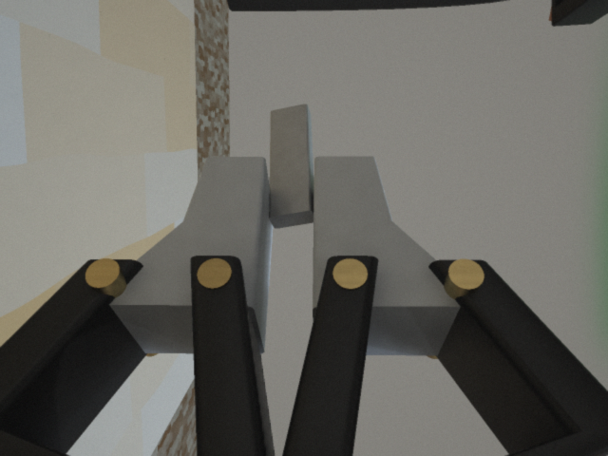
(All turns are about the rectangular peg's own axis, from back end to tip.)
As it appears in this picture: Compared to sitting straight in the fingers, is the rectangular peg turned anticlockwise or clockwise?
Anticlockwise

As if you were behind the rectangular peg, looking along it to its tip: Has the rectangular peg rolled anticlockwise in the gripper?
Yes

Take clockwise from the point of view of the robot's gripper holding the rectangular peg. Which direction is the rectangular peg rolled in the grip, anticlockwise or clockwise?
Anticlockwise
